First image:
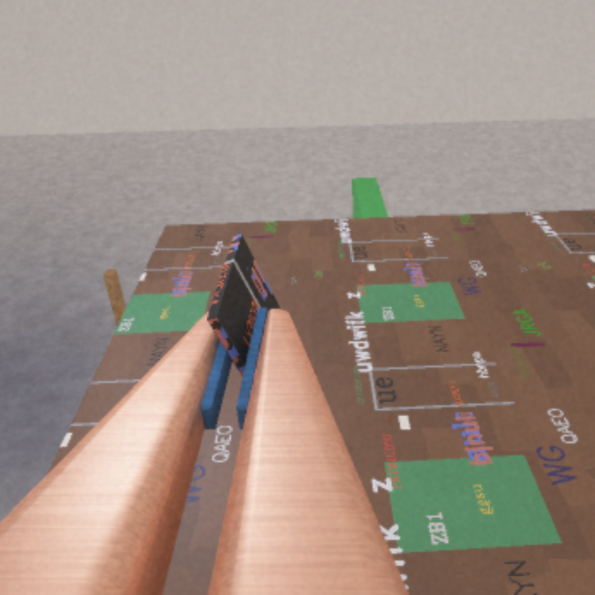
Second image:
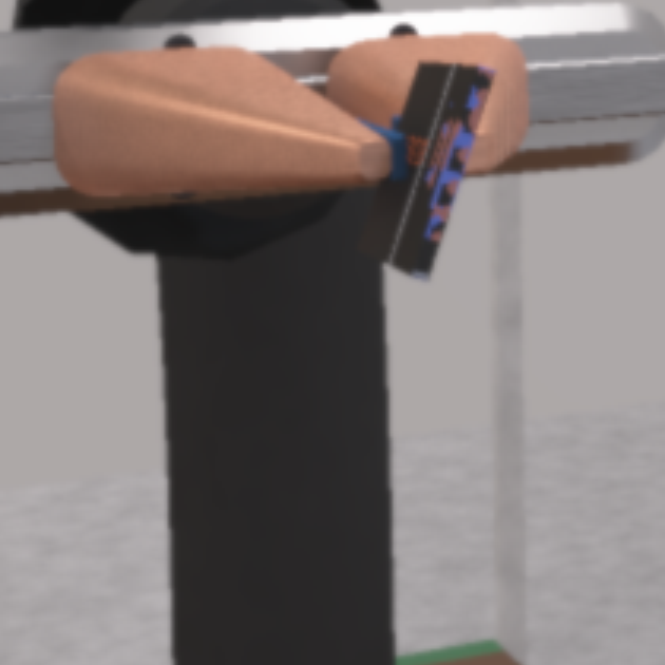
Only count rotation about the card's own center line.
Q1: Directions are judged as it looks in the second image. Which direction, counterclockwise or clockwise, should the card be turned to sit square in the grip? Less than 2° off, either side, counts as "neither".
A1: Counterclockwise
